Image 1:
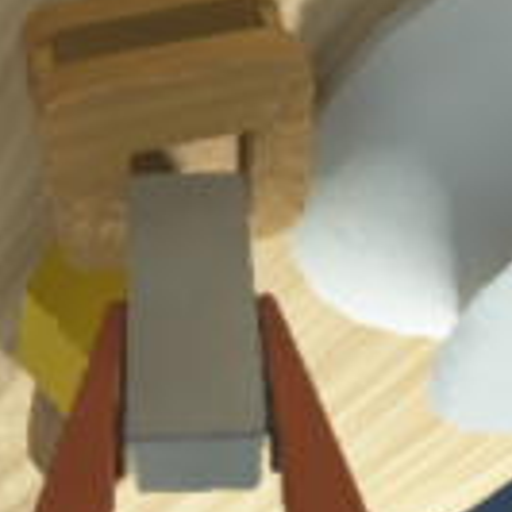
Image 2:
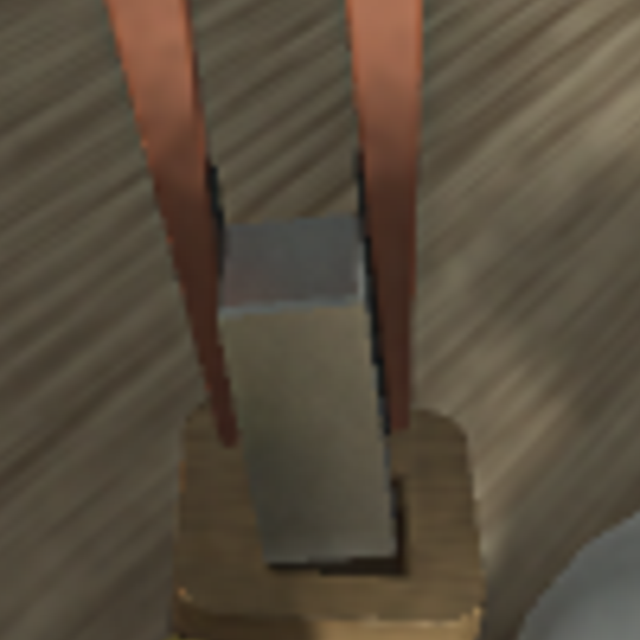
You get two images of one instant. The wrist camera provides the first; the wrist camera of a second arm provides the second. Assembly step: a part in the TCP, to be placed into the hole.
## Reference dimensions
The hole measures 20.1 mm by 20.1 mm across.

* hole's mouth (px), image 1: (192, 186)
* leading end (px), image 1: (187, 206)
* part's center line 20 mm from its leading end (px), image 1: (191, 301)
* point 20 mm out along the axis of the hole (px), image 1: (220, 276)
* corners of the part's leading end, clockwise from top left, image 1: (133, 175), (238, 170), (237, 235), (140, 239)
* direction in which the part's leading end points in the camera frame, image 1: [0.03, -0.78, 0.62]
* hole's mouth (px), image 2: (338, 520)
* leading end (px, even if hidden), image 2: (329, 514)
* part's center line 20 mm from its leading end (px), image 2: (314, 418)
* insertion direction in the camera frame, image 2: [-0.06, 0.81, 0.58]
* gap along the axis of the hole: 3 mm
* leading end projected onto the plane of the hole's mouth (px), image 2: (328, 527)
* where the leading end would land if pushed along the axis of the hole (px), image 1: (183, 194)
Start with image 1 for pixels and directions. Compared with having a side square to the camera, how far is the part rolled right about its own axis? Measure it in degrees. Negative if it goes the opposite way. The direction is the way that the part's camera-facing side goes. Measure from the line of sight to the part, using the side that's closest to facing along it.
0
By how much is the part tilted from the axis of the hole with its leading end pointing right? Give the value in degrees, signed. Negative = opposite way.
11
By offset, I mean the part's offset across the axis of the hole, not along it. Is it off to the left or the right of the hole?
left
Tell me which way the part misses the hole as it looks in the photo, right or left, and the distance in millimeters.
Left, 2 millimeters
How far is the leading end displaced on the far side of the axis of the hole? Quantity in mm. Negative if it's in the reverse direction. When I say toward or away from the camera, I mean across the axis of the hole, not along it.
1
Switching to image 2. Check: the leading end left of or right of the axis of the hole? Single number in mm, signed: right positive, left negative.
-1
